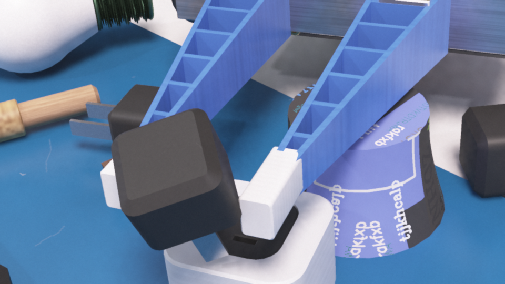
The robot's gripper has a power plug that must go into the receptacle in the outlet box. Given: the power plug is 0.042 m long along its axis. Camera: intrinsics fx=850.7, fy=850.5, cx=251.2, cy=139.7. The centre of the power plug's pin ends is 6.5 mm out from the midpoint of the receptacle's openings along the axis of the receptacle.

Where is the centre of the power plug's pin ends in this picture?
[212, 236]
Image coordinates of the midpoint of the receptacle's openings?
[253, 225]
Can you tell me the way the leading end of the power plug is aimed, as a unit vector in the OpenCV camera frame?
[0.25, 0.54, 0.80]
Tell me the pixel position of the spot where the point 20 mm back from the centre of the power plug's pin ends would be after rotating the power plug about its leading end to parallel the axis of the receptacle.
[204, 177]
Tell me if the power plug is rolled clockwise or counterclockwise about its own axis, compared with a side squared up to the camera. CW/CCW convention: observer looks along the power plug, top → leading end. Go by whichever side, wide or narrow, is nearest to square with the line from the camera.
clockwise
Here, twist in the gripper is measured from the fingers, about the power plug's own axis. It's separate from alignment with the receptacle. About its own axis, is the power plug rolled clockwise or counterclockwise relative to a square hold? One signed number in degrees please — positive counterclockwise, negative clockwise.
32.2
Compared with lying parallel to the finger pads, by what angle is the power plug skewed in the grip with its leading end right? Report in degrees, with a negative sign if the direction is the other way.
1.5
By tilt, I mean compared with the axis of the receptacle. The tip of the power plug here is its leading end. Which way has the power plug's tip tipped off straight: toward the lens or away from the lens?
Away from the lens, by 20.7°.
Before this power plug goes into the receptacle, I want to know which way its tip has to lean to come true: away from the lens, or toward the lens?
Toward the lens
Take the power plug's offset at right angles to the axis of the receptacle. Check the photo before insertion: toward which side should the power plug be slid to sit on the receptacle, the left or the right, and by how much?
The right, 11.5 mm
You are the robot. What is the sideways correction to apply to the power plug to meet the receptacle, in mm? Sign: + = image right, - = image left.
+11.5 mm
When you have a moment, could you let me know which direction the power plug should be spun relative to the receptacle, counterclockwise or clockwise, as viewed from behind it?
Clockwise
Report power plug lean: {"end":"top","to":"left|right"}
{"end":"top","to":"left"}
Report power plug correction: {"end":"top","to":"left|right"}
{"end":"top","to":"right"}
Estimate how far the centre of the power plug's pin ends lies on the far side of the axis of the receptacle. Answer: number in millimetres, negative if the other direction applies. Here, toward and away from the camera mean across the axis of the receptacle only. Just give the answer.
-10.7
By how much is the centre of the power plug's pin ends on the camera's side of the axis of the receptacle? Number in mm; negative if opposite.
10.7
